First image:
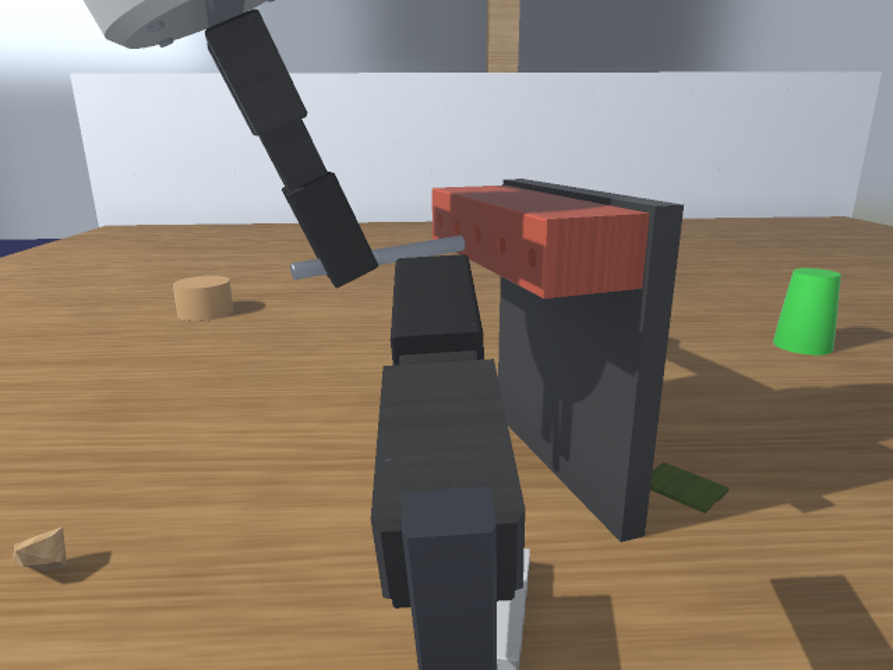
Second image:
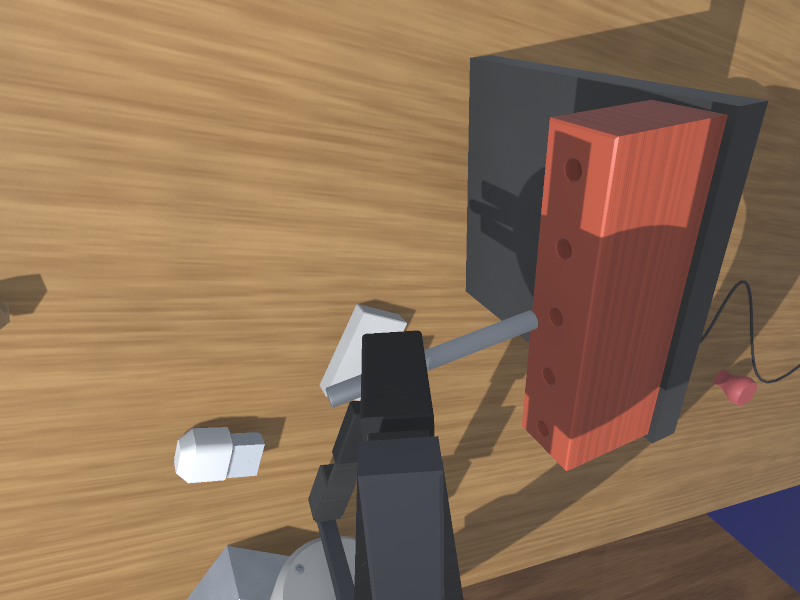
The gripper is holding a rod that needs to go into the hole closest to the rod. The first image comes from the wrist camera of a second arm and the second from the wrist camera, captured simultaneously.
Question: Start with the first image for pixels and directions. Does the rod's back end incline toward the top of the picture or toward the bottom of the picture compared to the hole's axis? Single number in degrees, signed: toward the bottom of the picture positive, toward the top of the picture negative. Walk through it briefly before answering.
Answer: Tip at (462,242)
50 mm back along its center line: (343,263)
If it were straight, that would be at (339,251)
The difference has a component of 11.8 px toward the bottom of the picture
At about 2.68 px/mm, that's 11.8 / 2.68 = 4.4 mm
Its back end leans asin(4.4 / 50) = 5° that way, so its tip points toward the top of the picture
Final answer: 5
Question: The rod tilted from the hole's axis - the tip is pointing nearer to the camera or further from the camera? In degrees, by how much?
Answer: 6° further
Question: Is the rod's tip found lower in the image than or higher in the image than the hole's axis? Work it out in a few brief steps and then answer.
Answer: Tip at (462,242), hole at (477,235)
Gap along the axis ≈ 6.7 mm
Pushed straight in, it lands at (477,241)
Its miss has a component of 6.2 px toward the bottom of the picture
Scale that way ≈ 2.48 px/mm
Offset = 6.2 / 2.48 = 2.5 mm
Final answer: lower
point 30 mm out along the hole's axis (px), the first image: (406,240)
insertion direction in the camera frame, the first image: [0.94, -0.11, 0.31]
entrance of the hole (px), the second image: (555,317)
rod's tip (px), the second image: (533,319)
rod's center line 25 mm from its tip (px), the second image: (464,346)
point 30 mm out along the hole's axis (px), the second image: (475,344)
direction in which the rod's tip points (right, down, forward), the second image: [0.92, -0.32, 0.24]
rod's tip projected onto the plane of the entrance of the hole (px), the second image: (550,313)
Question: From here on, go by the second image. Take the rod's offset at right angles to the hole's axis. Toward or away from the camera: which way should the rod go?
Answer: Toward the camera
